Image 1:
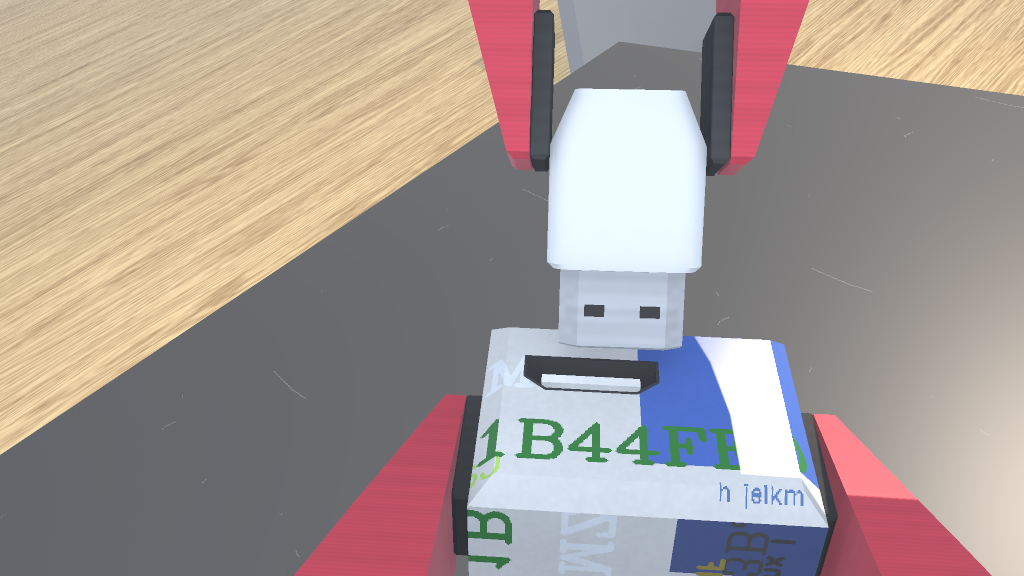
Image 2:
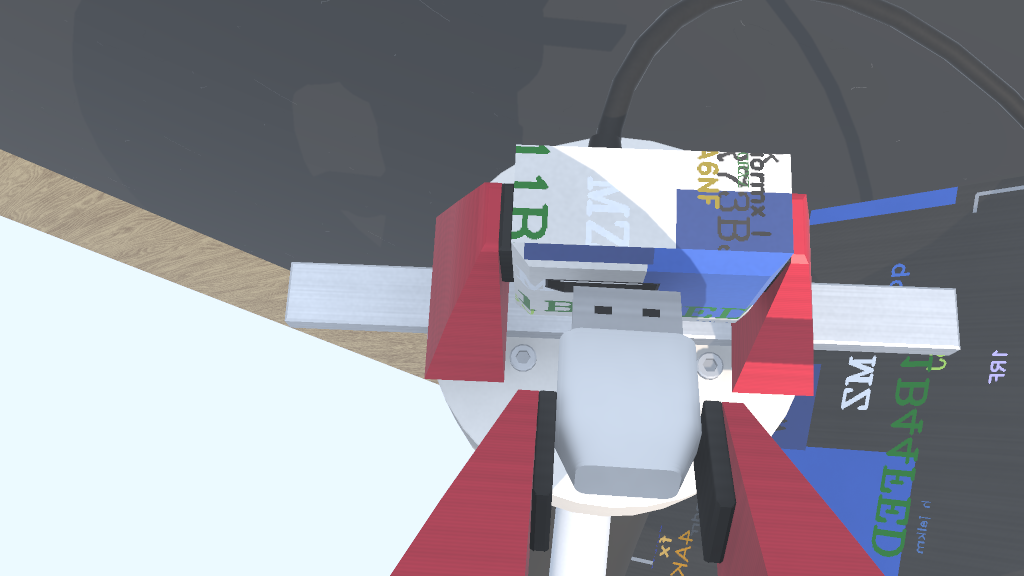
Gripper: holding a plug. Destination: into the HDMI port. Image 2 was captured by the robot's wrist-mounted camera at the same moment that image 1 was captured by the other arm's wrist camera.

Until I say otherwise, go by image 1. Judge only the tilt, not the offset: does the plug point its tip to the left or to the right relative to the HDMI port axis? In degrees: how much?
right, 3 degrees

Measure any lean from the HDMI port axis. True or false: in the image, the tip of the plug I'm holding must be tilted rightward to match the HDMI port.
False

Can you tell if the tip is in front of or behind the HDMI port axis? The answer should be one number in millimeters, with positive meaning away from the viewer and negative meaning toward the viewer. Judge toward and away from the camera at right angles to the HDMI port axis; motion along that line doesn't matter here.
2.9

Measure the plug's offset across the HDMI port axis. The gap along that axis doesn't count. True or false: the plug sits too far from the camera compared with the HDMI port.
True

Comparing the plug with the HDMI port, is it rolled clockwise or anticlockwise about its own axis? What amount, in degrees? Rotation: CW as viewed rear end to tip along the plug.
0 degrees

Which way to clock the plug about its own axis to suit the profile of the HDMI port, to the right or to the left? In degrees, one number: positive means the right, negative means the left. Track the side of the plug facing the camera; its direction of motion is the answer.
0

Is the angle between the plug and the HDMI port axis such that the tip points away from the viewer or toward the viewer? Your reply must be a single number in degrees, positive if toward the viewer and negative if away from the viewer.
27

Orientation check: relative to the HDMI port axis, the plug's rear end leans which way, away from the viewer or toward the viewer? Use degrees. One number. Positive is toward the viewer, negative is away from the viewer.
-27
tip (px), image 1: [619, 345]
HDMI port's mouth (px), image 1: [591, 375]
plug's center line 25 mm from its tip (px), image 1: [628, 123]
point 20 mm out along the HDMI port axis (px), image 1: [602, 224]
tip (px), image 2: [625, 299]
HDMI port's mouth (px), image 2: [601, 287]
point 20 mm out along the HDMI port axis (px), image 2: [597, 433]
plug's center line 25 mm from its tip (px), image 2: [626, 456]
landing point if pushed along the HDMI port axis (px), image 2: [625, 282]
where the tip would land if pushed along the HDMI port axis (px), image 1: [618, 360]
